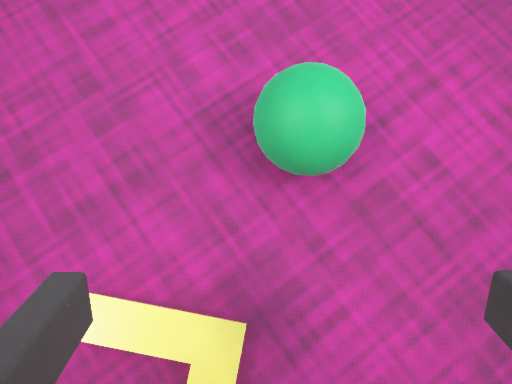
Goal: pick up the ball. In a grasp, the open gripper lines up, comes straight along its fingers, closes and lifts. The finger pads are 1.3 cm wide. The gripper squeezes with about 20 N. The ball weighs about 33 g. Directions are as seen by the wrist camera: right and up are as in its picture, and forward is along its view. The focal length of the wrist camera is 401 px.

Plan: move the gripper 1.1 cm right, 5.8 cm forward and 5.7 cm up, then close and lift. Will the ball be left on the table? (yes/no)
no

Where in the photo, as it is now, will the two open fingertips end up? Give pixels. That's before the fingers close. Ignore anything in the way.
[176, 122] and [433, 122]

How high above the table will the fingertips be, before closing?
2.8 cm

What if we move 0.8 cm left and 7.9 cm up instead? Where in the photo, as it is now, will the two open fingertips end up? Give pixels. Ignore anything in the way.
[59, 0] and [456, 1]

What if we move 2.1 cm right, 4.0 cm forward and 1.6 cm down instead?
[194, 312] and [483, 311]

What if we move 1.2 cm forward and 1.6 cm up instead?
[107, 232] and [464, 231]

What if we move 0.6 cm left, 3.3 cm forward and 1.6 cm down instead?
[112, 317] and [415, 316]
